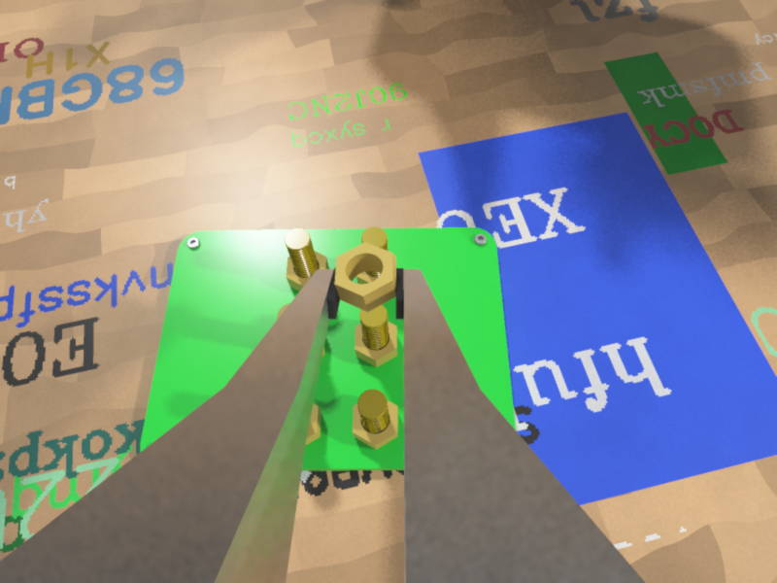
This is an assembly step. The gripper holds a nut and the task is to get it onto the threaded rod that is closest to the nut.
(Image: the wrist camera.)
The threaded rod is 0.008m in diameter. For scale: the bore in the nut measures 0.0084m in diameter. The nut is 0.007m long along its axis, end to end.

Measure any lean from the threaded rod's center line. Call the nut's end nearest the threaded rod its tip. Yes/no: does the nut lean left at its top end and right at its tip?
yes

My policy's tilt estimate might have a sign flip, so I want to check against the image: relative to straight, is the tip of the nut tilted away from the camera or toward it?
The tip is tilted toward the camera.

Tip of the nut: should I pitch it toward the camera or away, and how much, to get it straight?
Away, 8°

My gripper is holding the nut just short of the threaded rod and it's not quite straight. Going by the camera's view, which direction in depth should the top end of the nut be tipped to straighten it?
Toward the camera

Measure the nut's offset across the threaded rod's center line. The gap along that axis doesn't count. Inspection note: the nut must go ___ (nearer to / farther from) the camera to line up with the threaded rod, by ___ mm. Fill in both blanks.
Farther from, 4 mm
